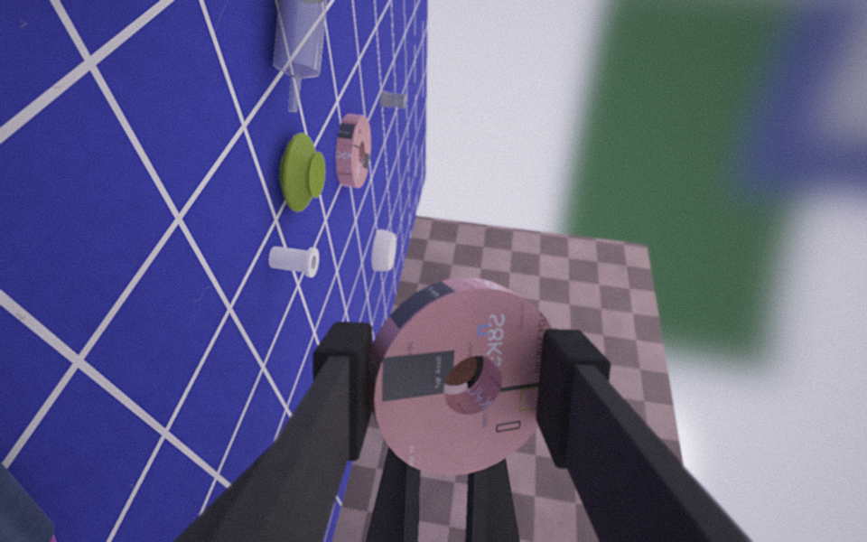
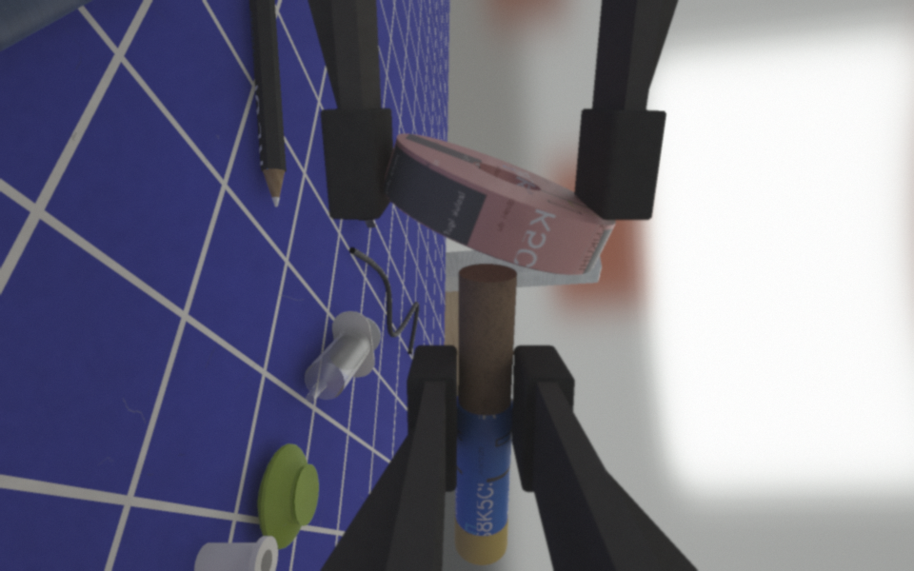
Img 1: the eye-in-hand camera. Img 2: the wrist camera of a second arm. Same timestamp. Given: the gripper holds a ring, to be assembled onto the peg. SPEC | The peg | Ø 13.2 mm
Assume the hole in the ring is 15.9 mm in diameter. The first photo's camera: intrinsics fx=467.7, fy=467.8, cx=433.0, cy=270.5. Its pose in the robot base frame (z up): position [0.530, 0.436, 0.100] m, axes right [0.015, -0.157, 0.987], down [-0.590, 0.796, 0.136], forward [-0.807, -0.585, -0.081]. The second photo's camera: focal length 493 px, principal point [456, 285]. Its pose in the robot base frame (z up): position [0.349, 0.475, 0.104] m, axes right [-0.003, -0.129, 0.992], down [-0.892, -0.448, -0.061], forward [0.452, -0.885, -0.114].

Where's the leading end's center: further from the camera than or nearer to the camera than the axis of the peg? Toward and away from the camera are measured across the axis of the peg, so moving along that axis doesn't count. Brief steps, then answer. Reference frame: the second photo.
The second photo: leading end at [488, 222], peg at [487, 272]
The first photo: leading end at [456, 367], peg at [454, 364]
Let g be the gap along the axis, d the offset away from the second photo's camera, and s the offset to the right in the second photo
s ≈ -0.1 mm
In the second photo it looks 11.4 mm out along the axis: 0.95 g + 0.32 d = 11.4
In the first photo it looks 0.7 mm out along the axis: 0.38 g - 0.91 d + 0.18 s = 0.7
Solving: g = 10.8 mm, d = 3.7 mm
So: Further

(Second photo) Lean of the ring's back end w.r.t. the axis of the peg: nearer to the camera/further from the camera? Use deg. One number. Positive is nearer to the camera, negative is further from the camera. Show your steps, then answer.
If it were straight, the ring would be seen about 77° from end-on
It's seen about 77° from end-on
Its back end leans 77 - 77 = 0°
So: 0

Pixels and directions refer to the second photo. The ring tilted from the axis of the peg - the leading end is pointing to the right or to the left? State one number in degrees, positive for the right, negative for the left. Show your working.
Leading end at [488, 222]
10 mm back along its center line: [505, 180]
If it were straight, that would be at [490, 177]
The difference has a component of 15.7 px to the right
At about 4.59 px/mm, that's 15.7 / 4.59 = 3.4 mm
Its back end leans asin(3.4 / 10) = 20° that way, so its leading end points to the left
So: -20

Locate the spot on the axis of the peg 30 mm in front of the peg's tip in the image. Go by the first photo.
[458, 415]

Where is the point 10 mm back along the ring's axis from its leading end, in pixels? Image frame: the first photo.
[471, 383]

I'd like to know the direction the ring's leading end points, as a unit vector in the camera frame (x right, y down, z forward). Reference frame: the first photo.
[-0.33, -0.23, 0.91]

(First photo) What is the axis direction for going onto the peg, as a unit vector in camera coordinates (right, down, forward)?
[0.01, -0.19, 0.98]

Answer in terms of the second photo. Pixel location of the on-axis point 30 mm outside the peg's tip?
[491, 134]

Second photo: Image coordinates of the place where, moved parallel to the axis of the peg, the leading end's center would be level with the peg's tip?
[487, 267]

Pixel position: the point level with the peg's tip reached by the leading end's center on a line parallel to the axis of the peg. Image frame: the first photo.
[455, 352]
